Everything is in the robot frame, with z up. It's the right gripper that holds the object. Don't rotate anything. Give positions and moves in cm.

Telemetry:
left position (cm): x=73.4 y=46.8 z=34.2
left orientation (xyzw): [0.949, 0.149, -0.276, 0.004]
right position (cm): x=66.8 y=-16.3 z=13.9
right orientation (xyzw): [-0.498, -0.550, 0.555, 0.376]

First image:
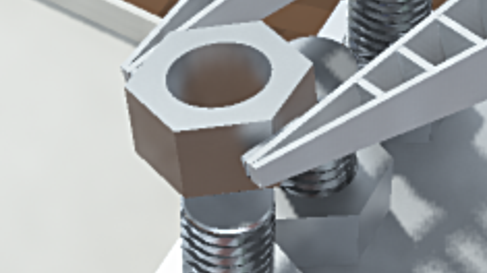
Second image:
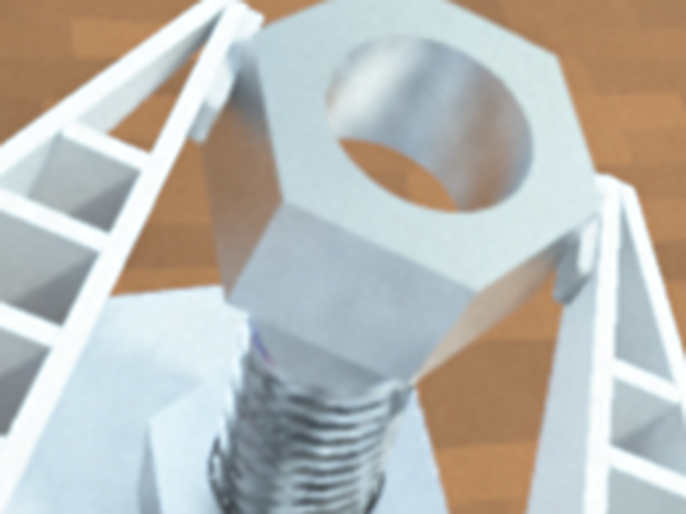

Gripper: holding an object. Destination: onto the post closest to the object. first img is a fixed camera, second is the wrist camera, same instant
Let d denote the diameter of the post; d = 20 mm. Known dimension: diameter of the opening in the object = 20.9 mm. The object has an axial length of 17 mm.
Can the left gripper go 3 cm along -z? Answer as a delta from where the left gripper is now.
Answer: x=0.0 y=0.0 z=-3.0
